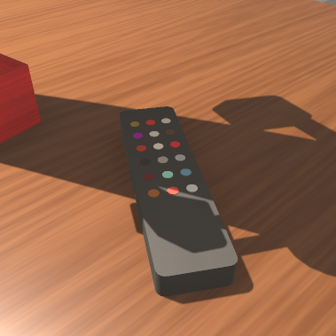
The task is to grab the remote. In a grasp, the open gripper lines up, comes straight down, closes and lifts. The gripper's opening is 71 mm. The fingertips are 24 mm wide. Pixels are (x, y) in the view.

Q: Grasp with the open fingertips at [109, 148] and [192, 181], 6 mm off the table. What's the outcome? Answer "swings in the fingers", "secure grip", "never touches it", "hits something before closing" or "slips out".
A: hits something before closing
